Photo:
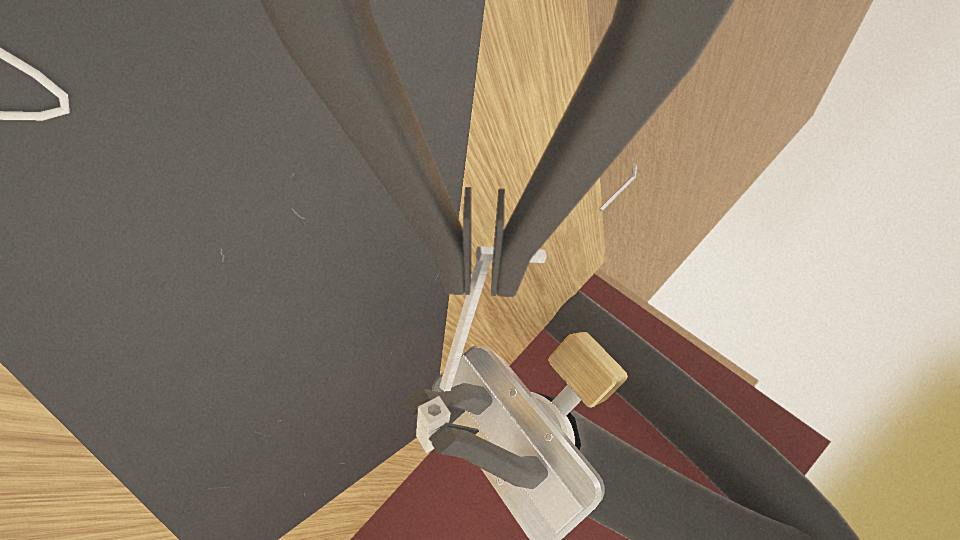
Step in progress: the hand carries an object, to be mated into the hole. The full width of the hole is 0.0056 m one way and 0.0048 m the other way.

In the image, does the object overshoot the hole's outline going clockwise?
Yes.
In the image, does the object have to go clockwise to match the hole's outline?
No.
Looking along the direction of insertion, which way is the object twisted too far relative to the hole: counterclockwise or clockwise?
clockwise
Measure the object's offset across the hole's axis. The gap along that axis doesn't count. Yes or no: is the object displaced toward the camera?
Yes
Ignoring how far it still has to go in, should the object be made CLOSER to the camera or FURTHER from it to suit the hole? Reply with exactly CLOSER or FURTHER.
FURTHER
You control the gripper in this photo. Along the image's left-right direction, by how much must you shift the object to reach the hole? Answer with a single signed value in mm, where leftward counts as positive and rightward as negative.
+3 mm
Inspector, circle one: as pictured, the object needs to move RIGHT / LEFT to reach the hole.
Left
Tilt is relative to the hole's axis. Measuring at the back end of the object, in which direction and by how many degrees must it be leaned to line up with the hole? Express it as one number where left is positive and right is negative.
+7°
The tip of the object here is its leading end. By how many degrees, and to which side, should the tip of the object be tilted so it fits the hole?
7° to the right
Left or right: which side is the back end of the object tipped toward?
Right
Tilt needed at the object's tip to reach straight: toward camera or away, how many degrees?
Away, 11°
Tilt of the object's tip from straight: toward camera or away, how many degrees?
Toward, 11°
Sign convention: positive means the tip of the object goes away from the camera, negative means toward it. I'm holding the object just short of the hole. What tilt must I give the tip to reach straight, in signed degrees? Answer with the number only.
11
